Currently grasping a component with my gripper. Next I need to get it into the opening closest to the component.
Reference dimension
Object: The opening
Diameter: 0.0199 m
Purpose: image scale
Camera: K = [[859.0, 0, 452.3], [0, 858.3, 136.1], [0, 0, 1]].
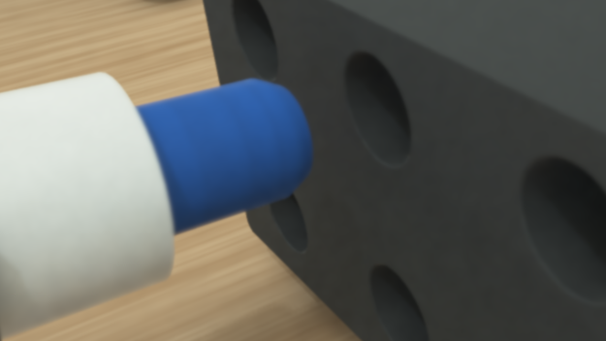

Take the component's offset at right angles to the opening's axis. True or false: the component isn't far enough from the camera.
False

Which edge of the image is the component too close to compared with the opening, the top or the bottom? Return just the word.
top

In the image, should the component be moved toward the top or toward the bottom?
Bottom

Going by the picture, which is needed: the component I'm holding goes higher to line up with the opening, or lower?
lower

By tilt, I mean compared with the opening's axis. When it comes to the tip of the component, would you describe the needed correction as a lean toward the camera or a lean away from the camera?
Toward

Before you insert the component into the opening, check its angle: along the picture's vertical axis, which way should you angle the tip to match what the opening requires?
Up

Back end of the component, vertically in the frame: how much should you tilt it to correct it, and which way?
4°, down

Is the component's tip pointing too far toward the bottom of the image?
Yes
